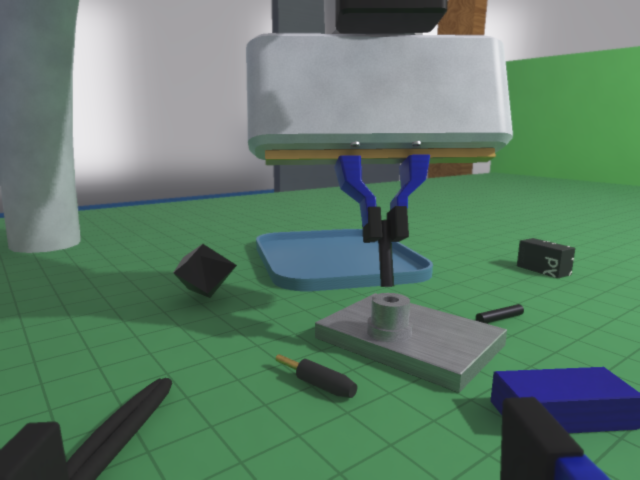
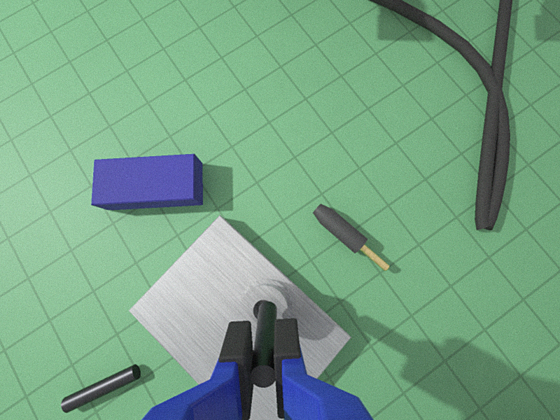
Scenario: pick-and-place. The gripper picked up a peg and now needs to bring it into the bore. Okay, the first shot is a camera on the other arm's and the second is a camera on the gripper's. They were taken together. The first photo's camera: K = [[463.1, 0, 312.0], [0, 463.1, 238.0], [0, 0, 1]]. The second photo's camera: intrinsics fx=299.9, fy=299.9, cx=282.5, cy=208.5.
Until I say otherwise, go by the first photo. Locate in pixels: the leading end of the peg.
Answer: (387, 286)
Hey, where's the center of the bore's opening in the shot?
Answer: (390, 299)
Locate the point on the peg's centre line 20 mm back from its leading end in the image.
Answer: (385, 251)
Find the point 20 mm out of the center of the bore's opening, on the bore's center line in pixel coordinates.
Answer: (392, 265)
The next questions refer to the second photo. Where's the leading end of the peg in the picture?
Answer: (267, 309)
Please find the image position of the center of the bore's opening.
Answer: (263, 310)
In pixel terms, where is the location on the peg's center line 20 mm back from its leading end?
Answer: (265, 339)
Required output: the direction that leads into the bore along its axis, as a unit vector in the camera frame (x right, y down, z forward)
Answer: [0.02, 0.18, 0.98]
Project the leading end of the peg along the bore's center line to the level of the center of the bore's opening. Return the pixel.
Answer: (269, 306)
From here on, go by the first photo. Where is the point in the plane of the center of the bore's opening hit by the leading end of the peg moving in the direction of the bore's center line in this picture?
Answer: (386, 300)
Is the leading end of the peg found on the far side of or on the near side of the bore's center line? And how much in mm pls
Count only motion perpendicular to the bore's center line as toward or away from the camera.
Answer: 2.0 mm to the near side
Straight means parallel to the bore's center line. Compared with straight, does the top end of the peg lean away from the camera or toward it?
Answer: away
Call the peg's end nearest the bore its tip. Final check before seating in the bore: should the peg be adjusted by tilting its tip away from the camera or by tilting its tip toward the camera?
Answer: It should be adjusted by tilting its tip 21° away from the camera.
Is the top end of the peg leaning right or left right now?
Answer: Left
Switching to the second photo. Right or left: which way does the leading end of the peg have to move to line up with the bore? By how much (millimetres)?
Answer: 2.6 mm left
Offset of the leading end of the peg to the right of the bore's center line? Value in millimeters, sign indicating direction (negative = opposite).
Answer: 2.6
